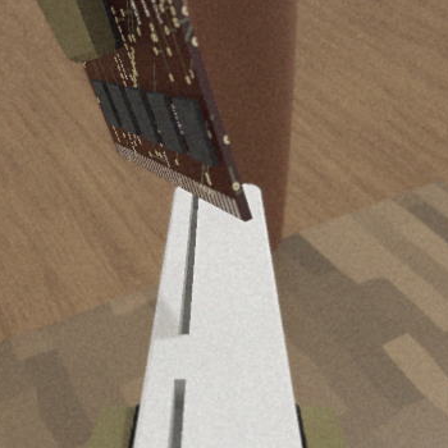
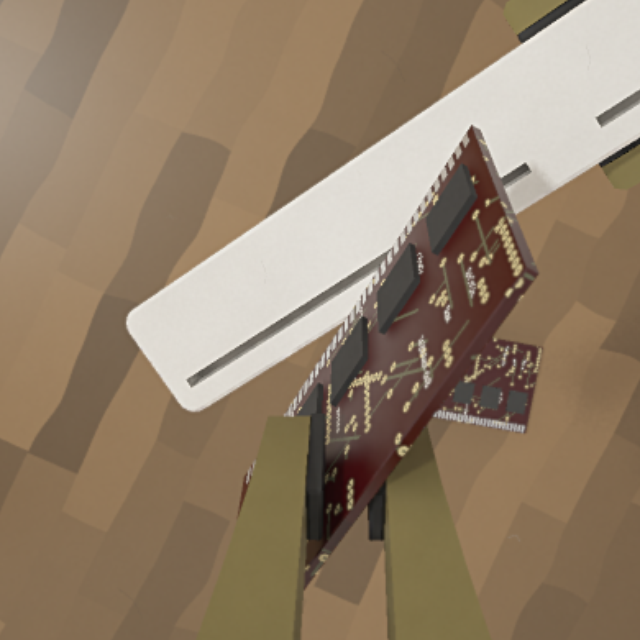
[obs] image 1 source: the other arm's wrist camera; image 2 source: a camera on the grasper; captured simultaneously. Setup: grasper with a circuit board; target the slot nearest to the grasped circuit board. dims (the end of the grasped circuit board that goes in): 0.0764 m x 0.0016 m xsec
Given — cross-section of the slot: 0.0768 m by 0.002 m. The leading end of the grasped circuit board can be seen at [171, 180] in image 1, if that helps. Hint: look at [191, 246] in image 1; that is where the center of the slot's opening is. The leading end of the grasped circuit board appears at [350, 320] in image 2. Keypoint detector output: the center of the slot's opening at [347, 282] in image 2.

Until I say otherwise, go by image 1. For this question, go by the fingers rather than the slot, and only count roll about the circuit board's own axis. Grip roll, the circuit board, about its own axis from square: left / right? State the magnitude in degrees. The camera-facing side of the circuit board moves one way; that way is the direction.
left, 28°
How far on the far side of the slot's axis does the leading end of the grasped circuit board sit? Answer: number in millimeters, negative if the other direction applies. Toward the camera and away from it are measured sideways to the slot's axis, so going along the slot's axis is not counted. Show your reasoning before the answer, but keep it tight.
Image 1: leading end at [171, 180], slot at [191, 246]
Image 2: leading end at [350, 320], slot at [347, 282]
Let g be the gap along the axis, d the offset away from image 1's camera, and s the offset to the right in image 1
s ≈ -4.0 mm
In image 1 it looks 14.2 mm out along the axis: 0.91 g + 0.41 d + 0.01 s = 14.2
In image 2 it looks 4.7 mm out along the axis: 0.31 g + 0.92 d - 0.24 s = 4.7
Solving: g = 16.3 mm, d = -1.4 mm
So: -1.4
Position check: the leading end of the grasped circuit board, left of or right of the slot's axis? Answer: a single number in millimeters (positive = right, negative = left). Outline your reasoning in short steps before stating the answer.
Leading end at [171, 180], slot at [191, 246]
Gap along the axis ≈ 16.2 mm
Pushed straight in, it lands at [173, 248]
Its miss has a component of 17.7 px left
Scale that way ≈ 4.39 px/mm
Offset = 17.7 / 4.39 = 4.0 mm
So: -4.0
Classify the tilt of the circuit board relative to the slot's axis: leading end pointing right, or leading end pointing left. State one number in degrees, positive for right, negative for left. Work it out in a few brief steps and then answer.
Leading end at [171, 180]
20 mm back along its center line: [137, 90]
If it were straight, that would be at [167, 85]
The difference has a component of 30.5 px left
At about 4.97 px/mm, that's 30.5 / 4.97 = 6.1 mm
Its tail end leans asin(6.1 / 20) = 18° that way, so its leading end points right
So: 18
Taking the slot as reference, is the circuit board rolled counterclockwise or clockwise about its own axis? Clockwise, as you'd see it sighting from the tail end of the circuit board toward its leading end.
counterclockwise
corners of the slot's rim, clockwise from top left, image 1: [192, 190], [199, 190], [189, 331], [178, 331]
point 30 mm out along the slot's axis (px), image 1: [188, 114]
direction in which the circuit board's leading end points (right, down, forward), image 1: [0.31, 0.83, 0.46]
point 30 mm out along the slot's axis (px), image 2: [309, 330]
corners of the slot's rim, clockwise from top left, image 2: [190, 376], [519, 166], [525, 176], [196, 385]
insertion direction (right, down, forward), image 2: [0.18, -0.22, 0.96]
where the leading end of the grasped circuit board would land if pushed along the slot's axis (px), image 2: [366, 295]
